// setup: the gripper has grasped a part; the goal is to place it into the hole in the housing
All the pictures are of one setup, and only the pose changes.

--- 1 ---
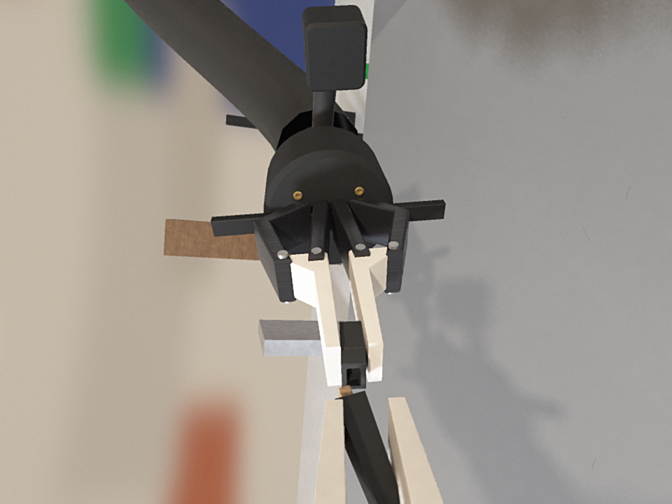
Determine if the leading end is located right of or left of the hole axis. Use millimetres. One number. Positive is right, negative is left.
-3.5
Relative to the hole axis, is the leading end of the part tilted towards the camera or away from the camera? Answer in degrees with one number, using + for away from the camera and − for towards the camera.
-5
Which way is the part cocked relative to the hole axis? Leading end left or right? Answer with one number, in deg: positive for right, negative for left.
-16
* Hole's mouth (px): (353, 377)
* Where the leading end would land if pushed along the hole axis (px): (343, 378)

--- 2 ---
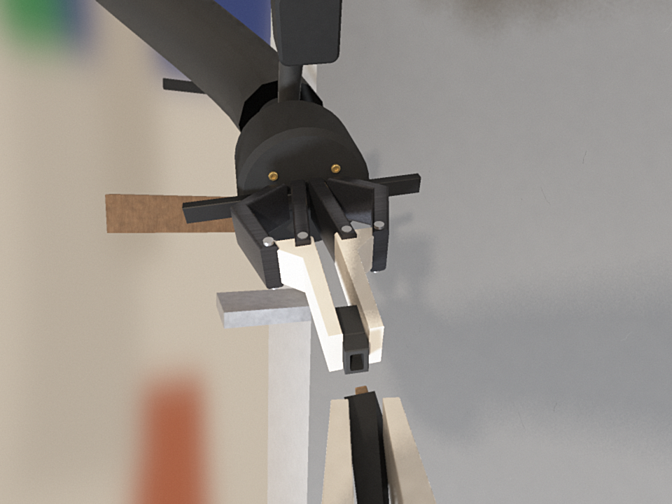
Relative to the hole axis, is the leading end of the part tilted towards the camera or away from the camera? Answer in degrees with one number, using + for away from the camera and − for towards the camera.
6
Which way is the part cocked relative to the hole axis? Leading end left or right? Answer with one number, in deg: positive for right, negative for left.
6
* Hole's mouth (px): (357, 362)
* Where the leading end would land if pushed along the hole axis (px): (357, 368)

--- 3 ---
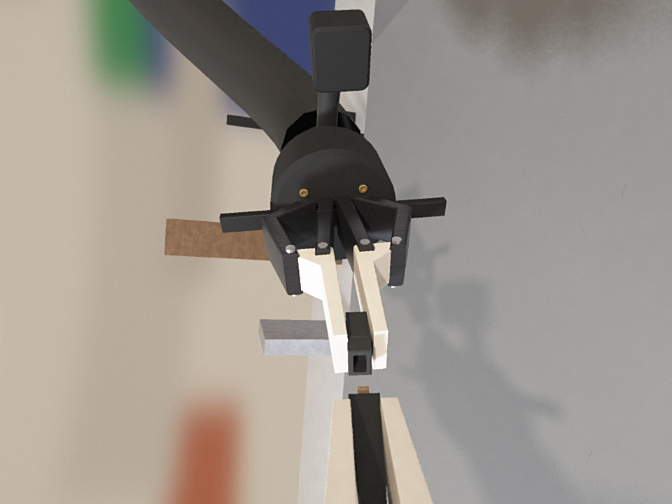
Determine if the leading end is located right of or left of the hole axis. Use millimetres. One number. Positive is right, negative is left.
0.0
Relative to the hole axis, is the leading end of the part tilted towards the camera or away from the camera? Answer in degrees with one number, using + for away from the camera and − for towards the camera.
0
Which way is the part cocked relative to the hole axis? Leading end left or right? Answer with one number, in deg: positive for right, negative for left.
0
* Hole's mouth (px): (359, 363)
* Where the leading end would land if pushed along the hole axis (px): (359, 363)

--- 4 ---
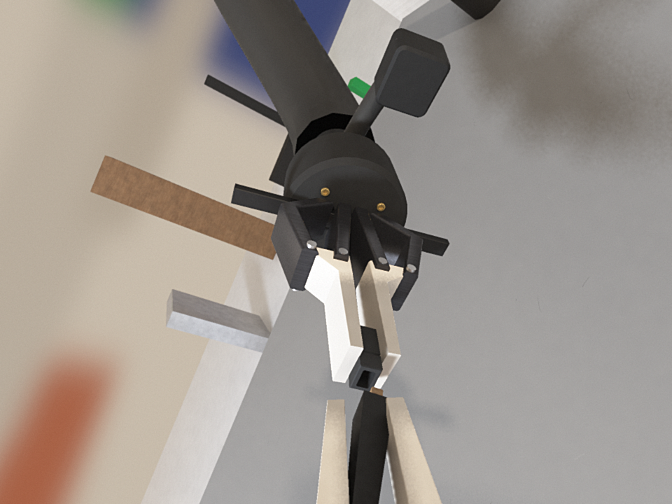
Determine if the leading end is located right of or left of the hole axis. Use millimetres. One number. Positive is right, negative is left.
2.4
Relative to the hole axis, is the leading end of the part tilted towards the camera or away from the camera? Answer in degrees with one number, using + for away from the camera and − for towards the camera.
3
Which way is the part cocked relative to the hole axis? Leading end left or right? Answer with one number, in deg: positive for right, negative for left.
11
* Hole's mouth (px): (365, 379)
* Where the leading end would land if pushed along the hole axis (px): (371, 369)

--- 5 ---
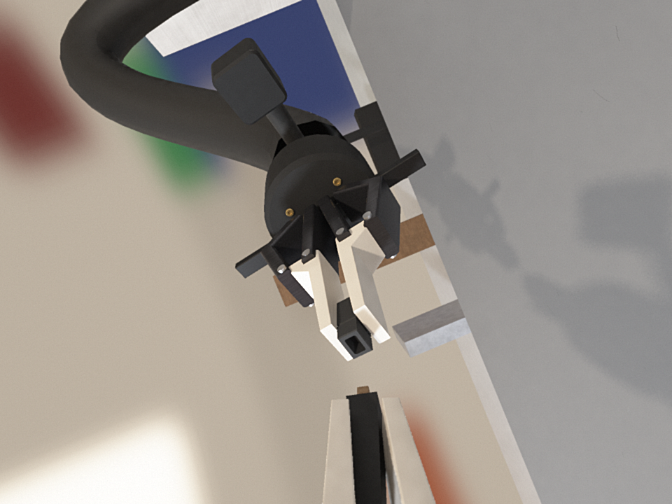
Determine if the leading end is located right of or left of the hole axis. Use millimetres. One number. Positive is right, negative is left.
1.9
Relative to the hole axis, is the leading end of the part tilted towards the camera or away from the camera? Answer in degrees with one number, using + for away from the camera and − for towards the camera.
-1
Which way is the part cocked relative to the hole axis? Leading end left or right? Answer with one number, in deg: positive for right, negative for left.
1
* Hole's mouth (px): (355, 345)
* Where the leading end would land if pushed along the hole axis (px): (360, 350)

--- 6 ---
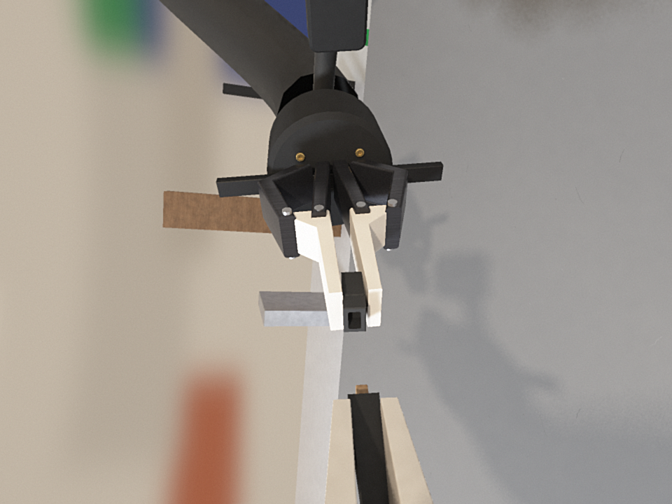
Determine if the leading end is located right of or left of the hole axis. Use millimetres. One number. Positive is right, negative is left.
0.3
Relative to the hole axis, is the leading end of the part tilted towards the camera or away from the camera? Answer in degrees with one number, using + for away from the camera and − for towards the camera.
0
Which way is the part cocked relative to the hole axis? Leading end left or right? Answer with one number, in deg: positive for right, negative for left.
-1
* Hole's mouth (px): (354, 320)
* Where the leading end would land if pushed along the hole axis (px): (356, 336)

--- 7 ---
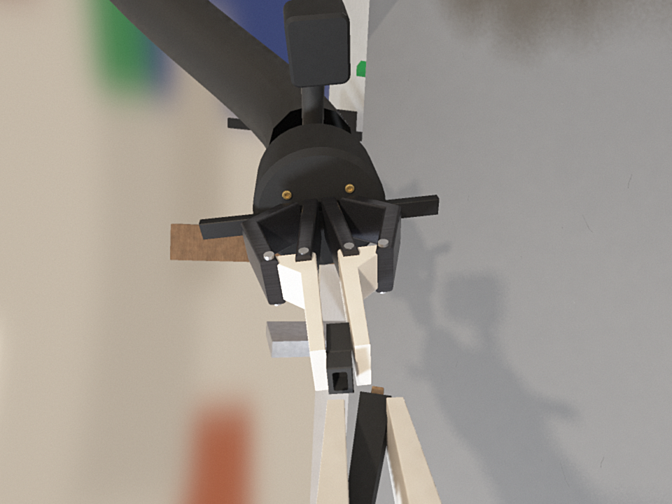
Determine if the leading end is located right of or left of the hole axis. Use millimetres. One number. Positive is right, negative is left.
12.0
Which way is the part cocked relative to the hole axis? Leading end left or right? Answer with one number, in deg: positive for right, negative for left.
13
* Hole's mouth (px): (340, 381)
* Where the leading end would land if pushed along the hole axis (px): (377, 390)

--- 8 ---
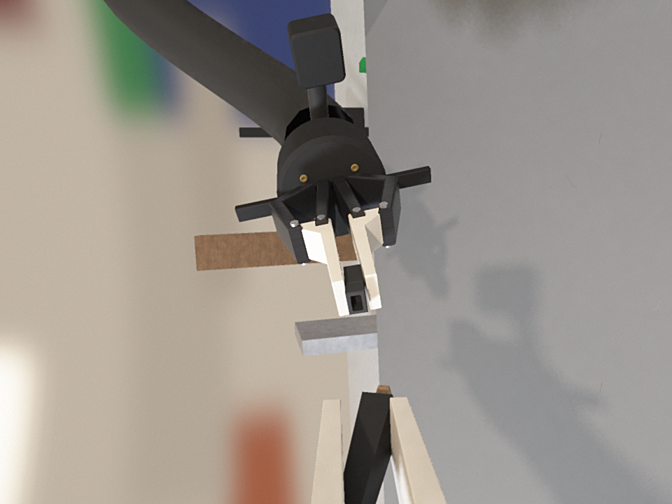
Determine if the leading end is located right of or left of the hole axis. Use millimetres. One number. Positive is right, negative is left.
6.6
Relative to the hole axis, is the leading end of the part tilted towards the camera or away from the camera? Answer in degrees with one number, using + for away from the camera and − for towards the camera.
-2
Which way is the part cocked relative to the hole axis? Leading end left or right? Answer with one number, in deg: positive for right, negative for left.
20
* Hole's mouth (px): (356, 303)
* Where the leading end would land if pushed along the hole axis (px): (371, 301)
